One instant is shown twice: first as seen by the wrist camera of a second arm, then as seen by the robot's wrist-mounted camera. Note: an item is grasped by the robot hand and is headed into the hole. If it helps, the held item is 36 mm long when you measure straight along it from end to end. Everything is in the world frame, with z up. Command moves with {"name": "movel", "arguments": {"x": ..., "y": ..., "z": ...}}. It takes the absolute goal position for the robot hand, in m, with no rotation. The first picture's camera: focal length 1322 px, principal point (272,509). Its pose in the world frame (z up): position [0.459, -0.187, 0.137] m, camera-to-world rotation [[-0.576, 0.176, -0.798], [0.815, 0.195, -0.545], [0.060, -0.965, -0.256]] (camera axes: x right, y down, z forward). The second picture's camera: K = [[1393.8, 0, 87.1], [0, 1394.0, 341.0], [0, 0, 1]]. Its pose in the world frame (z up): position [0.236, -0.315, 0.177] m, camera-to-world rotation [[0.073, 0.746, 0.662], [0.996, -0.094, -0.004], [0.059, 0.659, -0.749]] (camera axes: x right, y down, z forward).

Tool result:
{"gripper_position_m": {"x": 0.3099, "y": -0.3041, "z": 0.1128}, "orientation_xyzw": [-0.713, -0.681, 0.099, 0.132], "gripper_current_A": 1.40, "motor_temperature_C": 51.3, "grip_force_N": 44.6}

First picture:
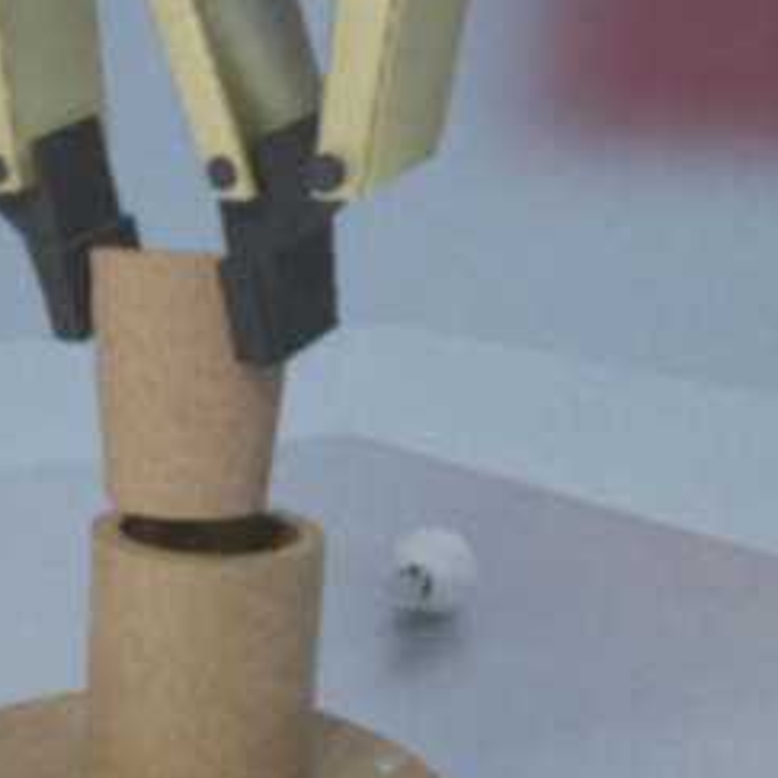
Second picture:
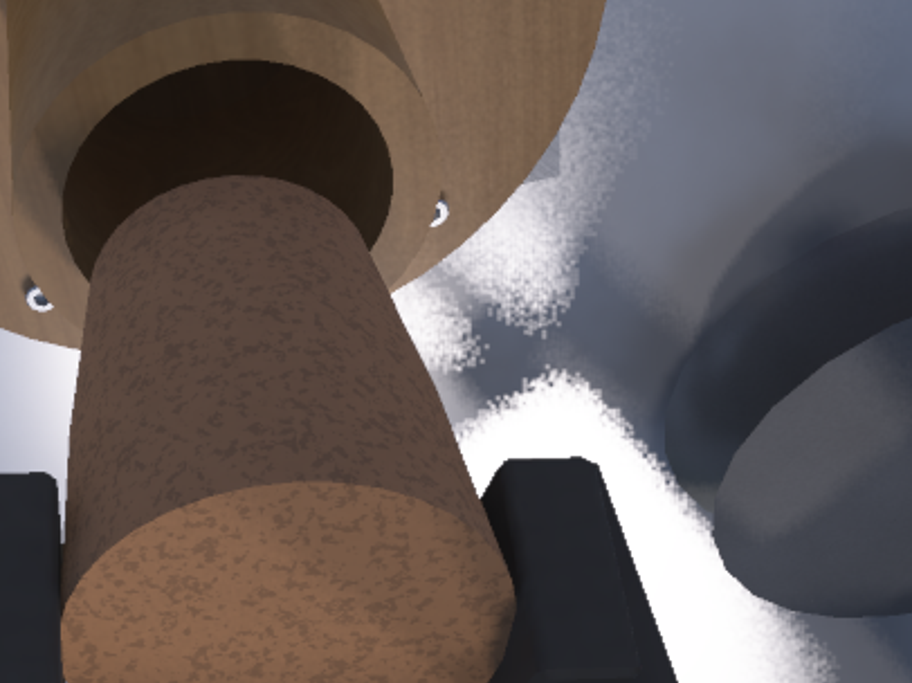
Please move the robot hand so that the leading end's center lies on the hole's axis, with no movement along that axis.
{"name": "movel", "arguments": {"x": 0.3047, "y": -0.3036, "z": 0.1128}}
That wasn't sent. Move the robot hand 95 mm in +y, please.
{"name": "movel", "arguments": {"x": 0.3099, "y": -0.2091, "z": 0.1128}}
